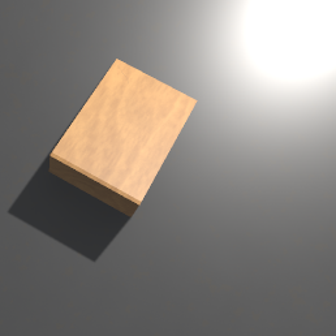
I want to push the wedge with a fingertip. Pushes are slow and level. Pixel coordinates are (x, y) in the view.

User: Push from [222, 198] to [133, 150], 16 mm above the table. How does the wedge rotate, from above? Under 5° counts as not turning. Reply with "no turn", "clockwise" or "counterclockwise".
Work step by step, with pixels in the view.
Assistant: In the view, it goes mostly left.
The center of mass is at [116, 146]. Projected to the push's height, it's at [118, 141].
The push's line passes through the center of mass.
Pushing left, through the center of mass, slides it with almost no turn.
Answer: no turn
